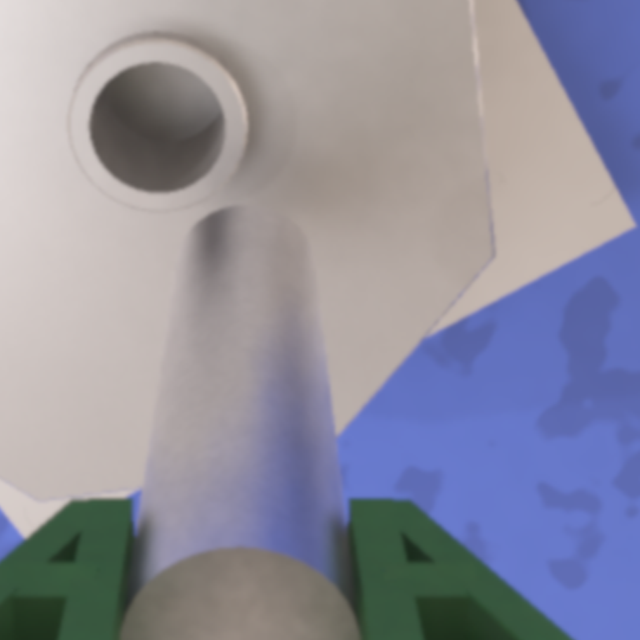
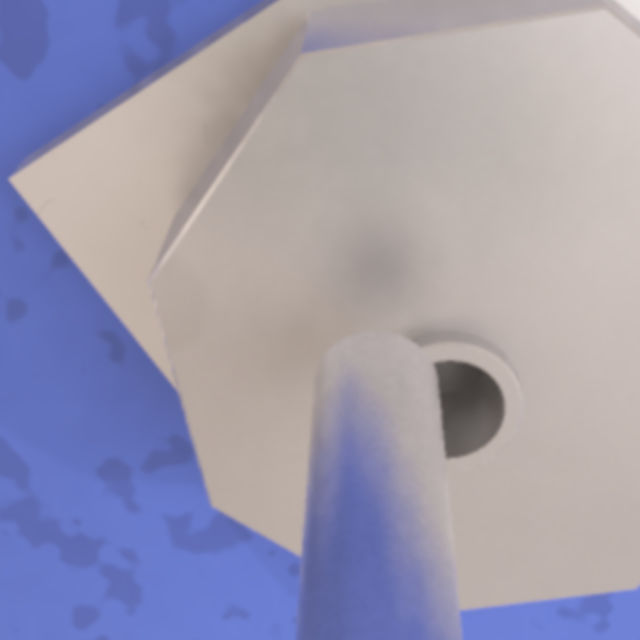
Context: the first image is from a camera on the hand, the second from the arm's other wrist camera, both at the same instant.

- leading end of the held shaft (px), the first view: (245, 271)
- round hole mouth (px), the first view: (157, 128)
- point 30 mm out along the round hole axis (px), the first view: (139, 226)
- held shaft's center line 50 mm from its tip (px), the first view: (241, 514)
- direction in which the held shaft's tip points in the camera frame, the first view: [0.01, -0.35, 0.94]
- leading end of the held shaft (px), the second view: (375, 386)
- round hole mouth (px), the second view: (448, 410)
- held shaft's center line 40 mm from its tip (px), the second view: (378, 601)
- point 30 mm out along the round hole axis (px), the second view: (462, 537)
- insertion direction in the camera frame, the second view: [0.00, -0.53, 0.85]
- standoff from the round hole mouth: 14 mm
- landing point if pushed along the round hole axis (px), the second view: (375, 335)
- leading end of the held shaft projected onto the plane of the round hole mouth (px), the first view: (245, 223)
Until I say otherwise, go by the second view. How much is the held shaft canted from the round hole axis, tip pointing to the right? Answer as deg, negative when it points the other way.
0
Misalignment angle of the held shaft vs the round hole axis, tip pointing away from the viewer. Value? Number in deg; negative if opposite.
-2
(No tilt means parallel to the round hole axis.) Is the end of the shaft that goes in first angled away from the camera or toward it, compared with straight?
toward
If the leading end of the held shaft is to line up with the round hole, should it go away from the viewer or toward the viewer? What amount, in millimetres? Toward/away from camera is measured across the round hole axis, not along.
away, 12 mm
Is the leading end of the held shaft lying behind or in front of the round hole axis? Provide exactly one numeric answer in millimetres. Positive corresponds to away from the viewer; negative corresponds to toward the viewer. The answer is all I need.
-12
